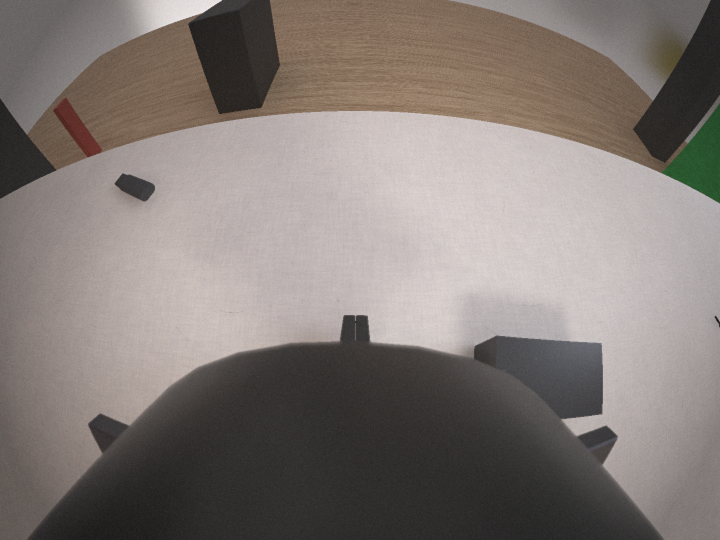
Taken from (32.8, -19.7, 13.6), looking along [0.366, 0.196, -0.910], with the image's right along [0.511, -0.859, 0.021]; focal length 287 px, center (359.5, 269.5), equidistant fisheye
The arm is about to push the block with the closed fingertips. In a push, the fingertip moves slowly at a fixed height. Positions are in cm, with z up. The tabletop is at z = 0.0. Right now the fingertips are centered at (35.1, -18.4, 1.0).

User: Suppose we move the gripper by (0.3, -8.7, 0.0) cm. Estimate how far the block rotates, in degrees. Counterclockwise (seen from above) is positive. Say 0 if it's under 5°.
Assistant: 22

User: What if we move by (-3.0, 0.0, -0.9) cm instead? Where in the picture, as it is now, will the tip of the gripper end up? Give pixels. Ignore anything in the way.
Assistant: (321, 392)

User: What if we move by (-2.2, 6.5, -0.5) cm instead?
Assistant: (225, 304)
